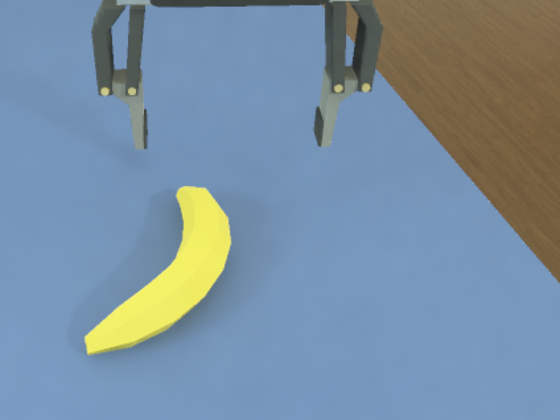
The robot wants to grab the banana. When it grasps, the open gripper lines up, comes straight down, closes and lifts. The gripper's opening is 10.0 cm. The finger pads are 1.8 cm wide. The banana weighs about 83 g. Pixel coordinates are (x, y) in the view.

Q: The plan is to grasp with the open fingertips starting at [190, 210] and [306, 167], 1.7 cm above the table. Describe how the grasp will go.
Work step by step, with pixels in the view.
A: Way in: a finger hits the banana at [194, 207].
Answer: A finger hits the banana on the way in.
